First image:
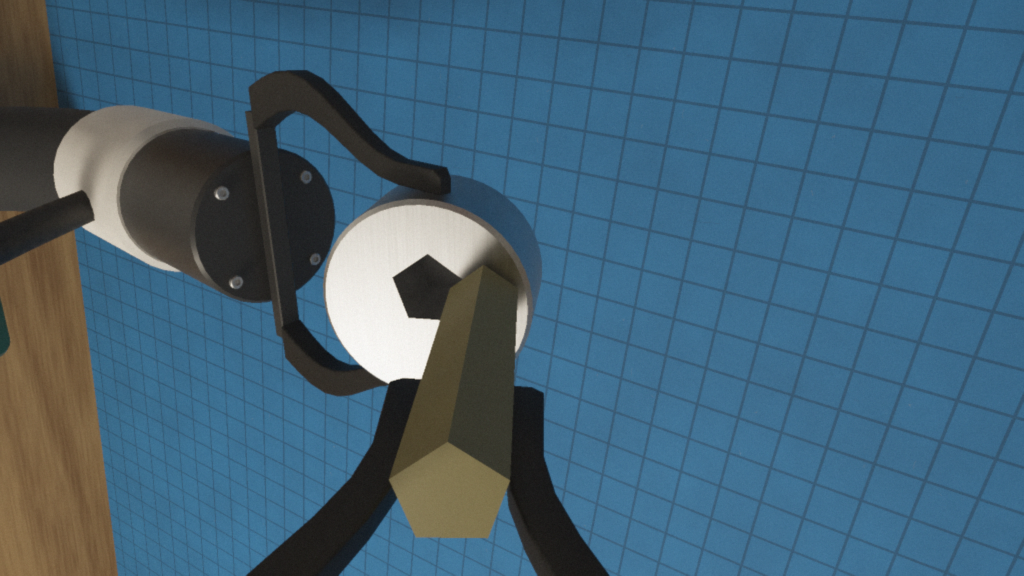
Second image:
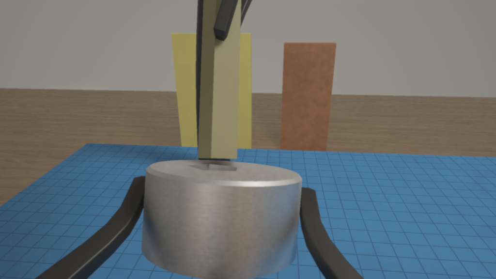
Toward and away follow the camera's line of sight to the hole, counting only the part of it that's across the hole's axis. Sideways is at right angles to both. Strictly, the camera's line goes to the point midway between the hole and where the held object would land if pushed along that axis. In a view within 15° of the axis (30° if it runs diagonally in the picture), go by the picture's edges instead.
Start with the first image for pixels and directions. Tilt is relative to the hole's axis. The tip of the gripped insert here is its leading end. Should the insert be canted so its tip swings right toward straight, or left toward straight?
Right
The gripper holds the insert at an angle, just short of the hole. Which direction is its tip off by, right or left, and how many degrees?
Left, 4.3 degrees
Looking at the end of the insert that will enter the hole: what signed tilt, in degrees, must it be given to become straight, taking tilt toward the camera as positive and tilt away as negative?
5.1°
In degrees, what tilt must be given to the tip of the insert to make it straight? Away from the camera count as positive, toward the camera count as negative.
-5.1°
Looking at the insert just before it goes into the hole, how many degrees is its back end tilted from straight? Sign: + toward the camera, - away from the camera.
+5.1°
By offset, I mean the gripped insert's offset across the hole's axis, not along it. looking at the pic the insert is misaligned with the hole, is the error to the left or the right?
to the right
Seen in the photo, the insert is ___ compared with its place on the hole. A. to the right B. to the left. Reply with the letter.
A
